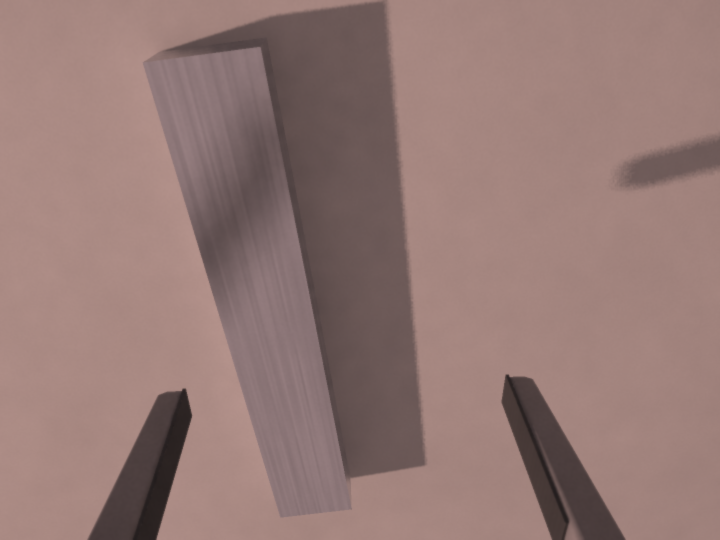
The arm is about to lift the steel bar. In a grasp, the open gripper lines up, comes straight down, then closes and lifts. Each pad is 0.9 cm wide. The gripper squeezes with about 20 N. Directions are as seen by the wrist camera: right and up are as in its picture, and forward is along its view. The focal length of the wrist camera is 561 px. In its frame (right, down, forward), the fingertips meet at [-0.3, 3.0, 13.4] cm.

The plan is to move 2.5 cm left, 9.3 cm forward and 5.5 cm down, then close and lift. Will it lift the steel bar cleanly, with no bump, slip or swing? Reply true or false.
false

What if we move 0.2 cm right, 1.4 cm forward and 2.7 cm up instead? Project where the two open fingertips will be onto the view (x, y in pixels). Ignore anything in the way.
[212, 286] and [497, 275]

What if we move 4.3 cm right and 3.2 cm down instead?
[370, 536] and [681, 520]
